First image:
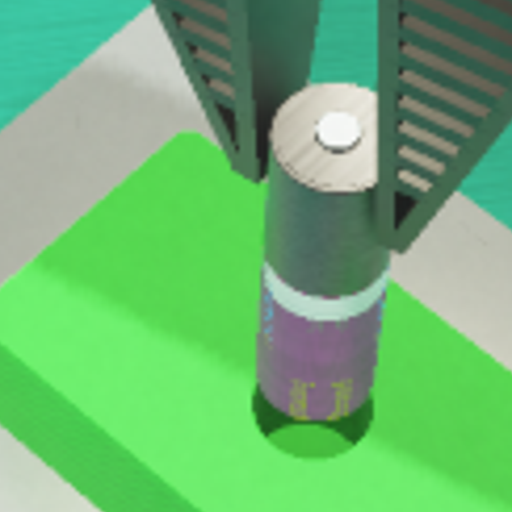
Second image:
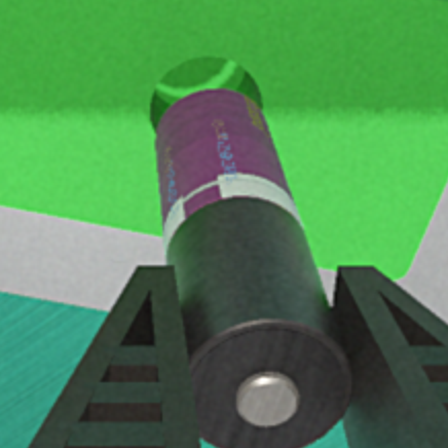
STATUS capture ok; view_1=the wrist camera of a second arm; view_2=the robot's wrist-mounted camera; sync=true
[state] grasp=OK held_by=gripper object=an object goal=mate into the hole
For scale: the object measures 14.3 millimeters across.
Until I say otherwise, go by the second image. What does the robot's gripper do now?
It's lined up and straight, so slide it straight in.
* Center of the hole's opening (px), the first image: [312, 406]
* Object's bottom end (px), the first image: [315, 370]
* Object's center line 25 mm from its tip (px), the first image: [325, 260]
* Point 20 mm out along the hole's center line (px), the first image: [320, 322]
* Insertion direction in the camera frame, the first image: [0.02, 0.59, 0.81]
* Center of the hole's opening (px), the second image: [206, 110]
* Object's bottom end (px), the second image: [211, 141]
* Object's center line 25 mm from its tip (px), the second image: [233, 241]
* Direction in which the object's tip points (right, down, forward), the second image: [0.00, -0.52, 0.86]
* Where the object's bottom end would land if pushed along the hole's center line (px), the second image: [206, 112]
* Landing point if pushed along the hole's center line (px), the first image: [311, 407]
